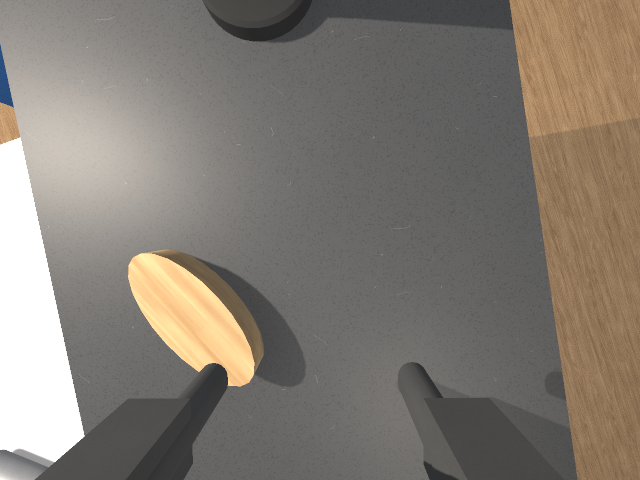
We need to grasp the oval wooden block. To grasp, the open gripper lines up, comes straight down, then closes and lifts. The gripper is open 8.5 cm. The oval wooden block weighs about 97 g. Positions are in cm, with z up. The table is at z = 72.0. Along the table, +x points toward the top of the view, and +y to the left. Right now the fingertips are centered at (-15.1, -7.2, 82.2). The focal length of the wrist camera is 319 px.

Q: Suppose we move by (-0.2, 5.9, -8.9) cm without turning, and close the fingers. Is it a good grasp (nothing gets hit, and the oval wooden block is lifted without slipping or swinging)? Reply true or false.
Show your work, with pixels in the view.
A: Open fingertips: (190, 325) and (297, 324)
Their height above the table: 1.2 cm
Way in: a finger hits the oval wooden block at (173, 325).
Answer: false
